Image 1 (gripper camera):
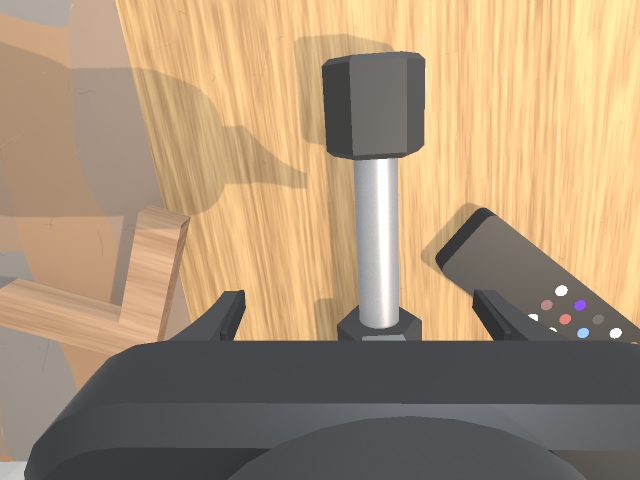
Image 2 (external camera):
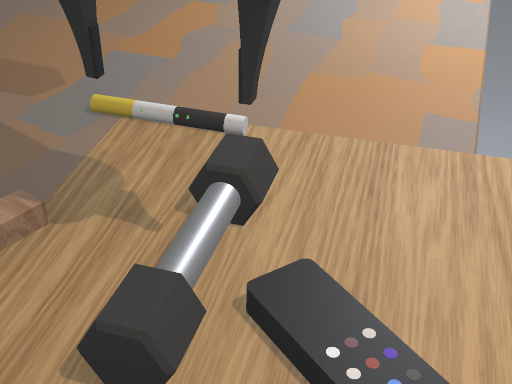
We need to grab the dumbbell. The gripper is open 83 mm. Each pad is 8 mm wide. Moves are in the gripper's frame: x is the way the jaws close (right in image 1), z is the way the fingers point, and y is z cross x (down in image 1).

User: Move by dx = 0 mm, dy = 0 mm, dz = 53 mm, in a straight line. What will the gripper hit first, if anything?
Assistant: Nothing

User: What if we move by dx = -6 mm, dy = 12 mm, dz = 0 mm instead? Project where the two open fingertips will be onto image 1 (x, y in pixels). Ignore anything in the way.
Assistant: (233, 328) and (454, 328)

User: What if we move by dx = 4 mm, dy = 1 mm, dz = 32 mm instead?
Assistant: (268, 267) and (459, 266)

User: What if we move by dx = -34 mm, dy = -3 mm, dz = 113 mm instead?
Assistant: (224, 212) and (359, 211)

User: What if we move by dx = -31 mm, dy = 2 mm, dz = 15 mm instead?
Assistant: (175, 286) and (381, 285)

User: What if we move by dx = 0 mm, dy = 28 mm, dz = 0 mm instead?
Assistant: (250, 364) and (465, 364)

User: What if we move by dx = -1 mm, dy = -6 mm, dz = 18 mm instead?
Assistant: (250, 264) and (458, 263)

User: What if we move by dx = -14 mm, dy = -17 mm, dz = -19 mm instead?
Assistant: (186, 277) and (452, 277)

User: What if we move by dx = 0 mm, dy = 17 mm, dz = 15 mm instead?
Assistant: (255, 318) and (456, 318)
